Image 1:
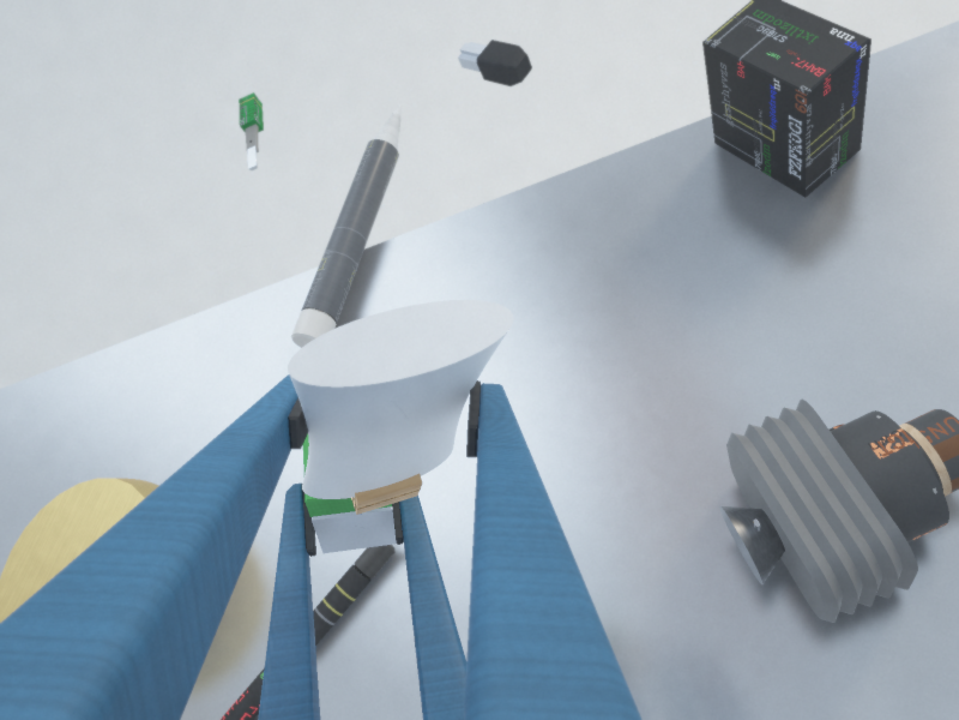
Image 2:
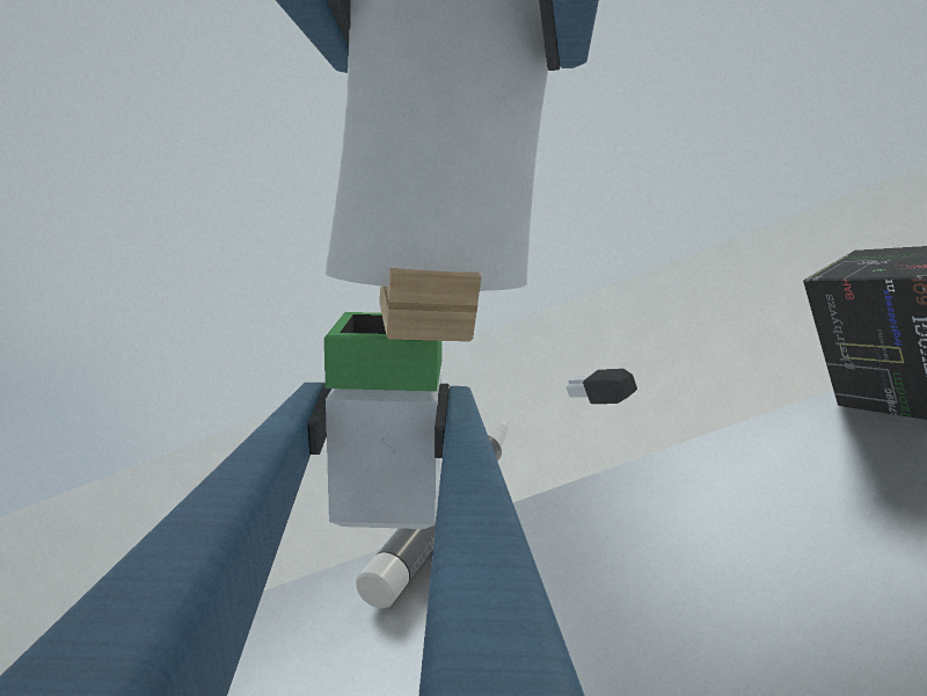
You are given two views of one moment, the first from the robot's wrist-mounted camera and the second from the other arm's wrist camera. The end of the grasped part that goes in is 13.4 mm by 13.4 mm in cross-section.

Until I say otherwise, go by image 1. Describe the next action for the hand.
Swing the grasped part's rear end 5 degrees to the left and 10 degrees further from the camera, pivoting on its tip. Twist it 12 degrees clockwise, as seen from its rear end. Move the grasped part 6.1 mm to the left and 6.6 mm further from the camera. Then push it straight in.
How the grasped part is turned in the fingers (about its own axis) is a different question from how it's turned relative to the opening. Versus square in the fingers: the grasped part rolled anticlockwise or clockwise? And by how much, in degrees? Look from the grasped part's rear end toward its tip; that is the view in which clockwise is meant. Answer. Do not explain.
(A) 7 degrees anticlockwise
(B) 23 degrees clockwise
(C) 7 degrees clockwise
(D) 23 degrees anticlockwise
D
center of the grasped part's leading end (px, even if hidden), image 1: [377, 476]
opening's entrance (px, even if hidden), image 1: [345, 458]
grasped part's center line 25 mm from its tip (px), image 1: [385, 439]
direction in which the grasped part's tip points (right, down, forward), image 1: [-0.18, 0.39, 0.90]
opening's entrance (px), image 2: [387, 324]
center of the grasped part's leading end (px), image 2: [424, 323]
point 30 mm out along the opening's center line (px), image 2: [386, 138]
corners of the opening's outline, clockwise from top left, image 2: [353, 314], [430, 316], [425, 335], [339, 332]
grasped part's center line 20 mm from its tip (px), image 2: [436, 200]
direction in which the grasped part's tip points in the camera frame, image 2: [-0.12, 0.89, 0.43]
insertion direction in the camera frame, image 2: [-0.02, 0.96, 0.27]
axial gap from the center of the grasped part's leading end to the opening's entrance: 1.7 mm
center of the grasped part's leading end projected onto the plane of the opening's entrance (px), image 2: [424, 333]
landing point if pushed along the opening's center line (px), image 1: [378, 479]
